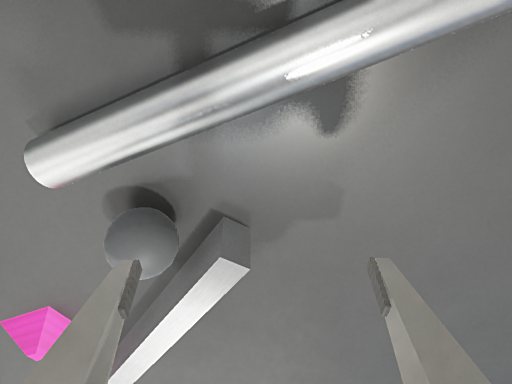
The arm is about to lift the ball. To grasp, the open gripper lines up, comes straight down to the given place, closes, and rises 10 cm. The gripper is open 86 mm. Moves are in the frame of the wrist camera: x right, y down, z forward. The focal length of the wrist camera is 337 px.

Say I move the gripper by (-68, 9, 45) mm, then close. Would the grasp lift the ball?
No

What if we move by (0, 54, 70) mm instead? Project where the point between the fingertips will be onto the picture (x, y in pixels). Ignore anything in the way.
(255, 329)

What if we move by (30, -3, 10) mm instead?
(326, 250)

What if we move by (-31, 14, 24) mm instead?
(186, 282)

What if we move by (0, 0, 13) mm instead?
(254, 256)

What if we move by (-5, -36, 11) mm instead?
(241, 171)

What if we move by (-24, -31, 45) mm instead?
(208, 183)

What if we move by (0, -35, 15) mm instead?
(254, 173)

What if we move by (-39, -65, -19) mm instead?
(134, 76)
